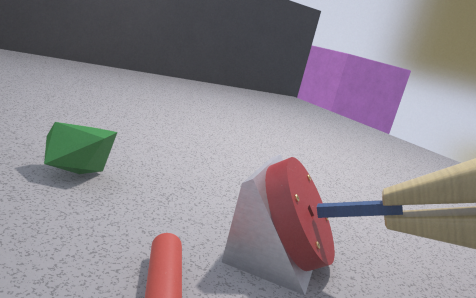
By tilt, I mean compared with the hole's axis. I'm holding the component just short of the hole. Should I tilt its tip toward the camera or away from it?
Away from the camera.
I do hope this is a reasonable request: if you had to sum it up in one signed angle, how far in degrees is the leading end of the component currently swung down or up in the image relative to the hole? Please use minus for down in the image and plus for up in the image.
+16°
